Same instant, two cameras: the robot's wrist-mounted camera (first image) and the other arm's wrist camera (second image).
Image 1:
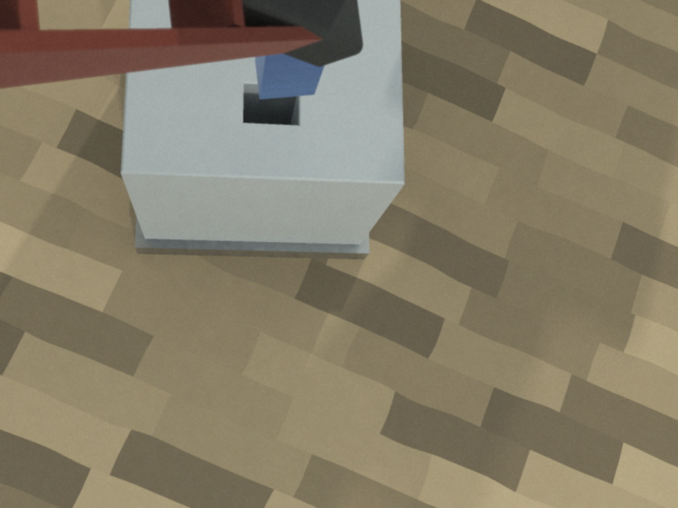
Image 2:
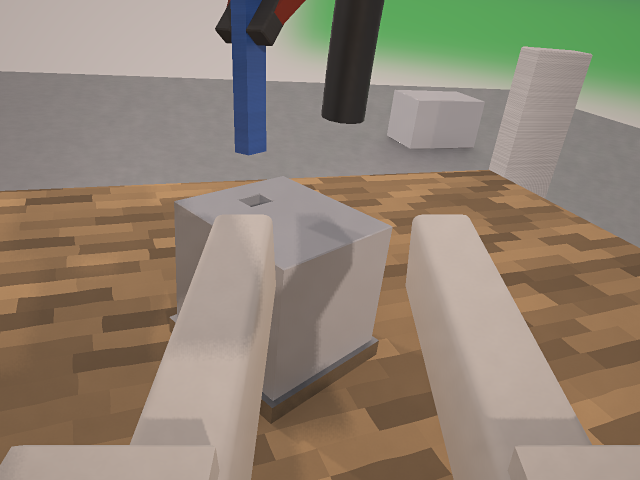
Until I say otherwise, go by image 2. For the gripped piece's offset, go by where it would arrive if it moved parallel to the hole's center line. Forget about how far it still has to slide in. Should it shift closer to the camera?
Yes
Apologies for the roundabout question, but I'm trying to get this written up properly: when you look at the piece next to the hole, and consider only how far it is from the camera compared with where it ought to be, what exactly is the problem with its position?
It's too far from the camera
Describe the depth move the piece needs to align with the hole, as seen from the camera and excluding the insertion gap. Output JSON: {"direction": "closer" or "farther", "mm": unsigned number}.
{"direction": "closer", "mm": 2}
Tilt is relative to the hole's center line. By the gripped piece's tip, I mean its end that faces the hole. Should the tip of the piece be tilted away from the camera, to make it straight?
Yes
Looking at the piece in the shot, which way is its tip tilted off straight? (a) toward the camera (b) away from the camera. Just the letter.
a
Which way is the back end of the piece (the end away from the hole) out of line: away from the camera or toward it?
Away from the camera
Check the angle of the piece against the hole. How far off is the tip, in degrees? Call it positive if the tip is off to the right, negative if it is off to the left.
+4°
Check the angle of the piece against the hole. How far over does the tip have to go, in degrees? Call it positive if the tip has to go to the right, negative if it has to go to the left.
-4°
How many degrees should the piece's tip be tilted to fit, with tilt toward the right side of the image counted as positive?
-4°
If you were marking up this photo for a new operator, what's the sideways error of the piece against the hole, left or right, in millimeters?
Left, 3 mm
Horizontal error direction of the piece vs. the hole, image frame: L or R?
L
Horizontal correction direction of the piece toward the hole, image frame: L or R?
R
